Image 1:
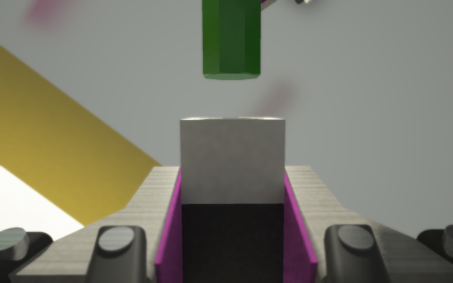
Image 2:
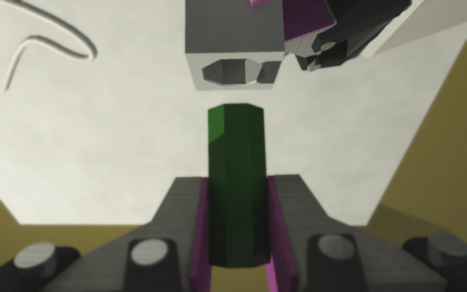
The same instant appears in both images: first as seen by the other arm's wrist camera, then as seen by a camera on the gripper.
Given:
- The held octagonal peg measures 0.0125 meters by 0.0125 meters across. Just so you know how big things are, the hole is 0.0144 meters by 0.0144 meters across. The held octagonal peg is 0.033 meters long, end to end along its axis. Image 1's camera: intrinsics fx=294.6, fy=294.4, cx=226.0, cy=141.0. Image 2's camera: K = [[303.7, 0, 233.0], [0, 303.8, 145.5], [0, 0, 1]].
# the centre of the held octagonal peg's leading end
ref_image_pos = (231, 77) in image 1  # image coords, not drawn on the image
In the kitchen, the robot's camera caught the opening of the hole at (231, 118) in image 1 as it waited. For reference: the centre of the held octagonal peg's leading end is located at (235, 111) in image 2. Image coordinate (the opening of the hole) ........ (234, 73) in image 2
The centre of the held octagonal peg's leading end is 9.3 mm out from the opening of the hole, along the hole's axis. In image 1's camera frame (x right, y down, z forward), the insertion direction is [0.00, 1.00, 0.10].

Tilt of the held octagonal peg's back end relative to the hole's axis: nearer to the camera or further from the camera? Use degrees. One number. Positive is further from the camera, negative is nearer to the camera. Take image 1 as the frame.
0.0
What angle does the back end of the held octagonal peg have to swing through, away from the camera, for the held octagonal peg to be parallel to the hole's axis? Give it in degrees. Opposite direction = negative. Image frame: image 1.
0.0
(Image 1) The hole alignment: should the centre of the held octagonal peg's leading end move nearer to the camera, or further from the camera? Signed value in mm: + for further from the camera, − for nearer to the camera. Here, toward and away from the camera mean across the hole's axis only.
0.0
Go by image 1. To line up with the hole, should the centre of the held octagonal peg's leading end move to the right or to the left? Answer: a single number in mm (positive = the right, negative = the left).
0.0
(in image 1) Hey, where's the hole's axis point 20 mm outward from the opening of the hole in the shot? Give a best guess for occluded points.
(231, 28)
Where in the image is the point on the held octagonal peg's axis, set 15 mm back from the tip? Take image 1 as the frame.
(231, 8)
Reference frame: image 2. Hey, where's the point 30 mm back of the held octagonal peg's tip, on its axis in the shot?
(239, 247)
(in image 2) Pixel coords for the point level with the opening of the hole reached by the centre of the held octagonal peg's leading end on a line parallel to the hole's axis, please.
(234, 73)
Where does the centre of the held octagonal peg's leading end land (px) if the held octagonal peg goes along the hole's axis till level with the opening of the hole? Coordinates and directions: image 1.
(231, 118)
